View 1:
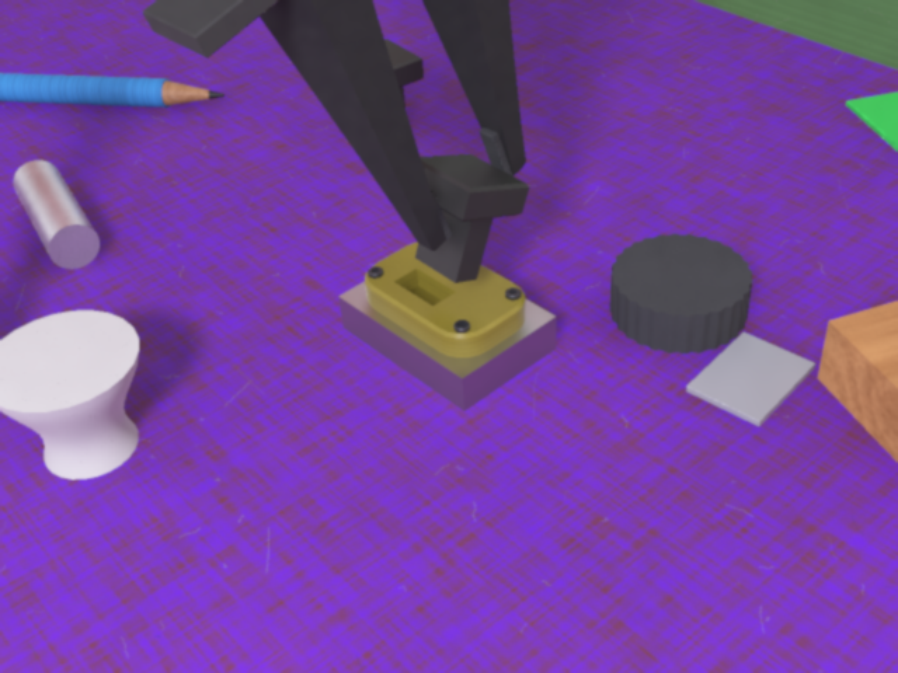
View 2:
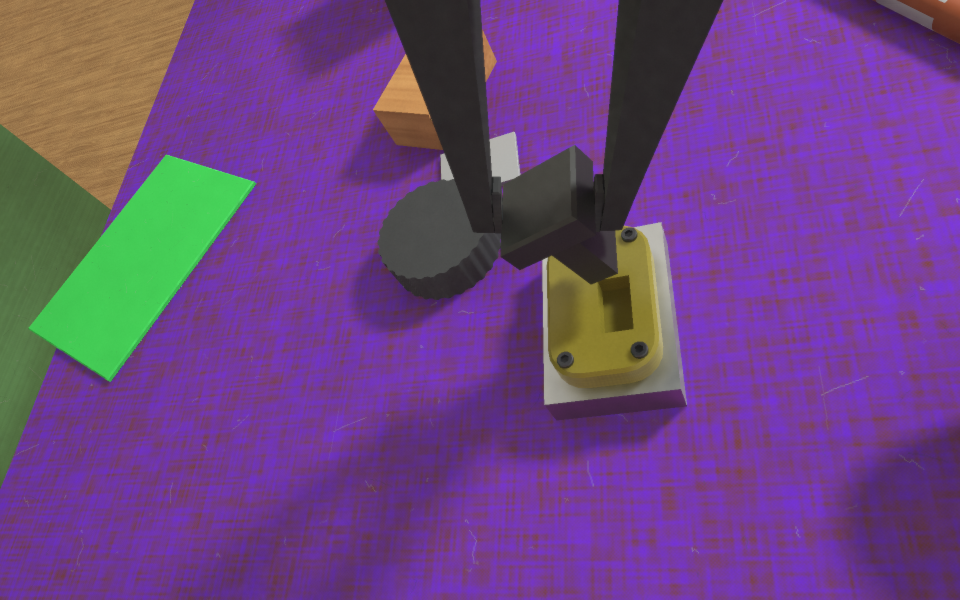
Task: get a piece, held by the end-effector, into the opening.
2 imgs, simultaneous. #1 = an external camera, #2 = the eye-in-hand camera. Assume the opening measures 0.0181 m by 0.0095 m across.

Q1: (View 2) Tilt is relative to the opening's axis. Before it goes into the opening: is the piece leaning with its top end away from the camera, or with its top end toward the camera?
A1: away
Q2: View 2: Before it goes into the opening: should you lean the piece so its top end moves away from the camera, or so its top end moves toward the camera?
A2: toward
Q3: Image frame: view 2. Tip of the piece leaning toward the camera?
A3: Yes
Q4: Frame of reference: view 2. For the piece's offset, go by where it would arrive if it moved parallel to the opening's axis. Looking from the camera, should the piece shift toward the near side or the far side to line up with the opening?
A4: Near side
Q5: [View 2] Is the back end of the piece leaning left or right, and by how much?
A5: Left, 20°
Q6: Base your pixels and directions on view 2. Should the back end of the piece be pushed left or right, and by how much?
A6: Right, 20°
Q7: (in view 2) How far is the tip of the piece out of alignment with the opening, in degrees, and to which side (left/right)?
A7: 20 degrees, right
